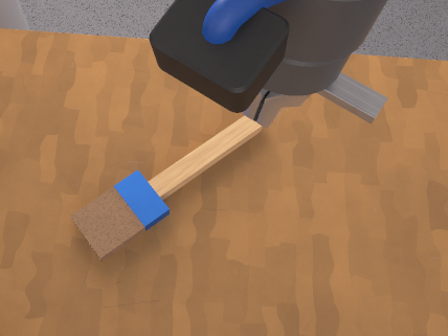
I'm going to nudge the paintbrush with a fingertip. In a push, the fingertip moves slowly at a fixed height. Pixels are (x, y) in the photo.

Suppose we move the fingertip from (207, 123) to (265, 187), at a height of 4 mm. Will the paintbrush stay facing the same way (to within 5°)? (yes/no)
no
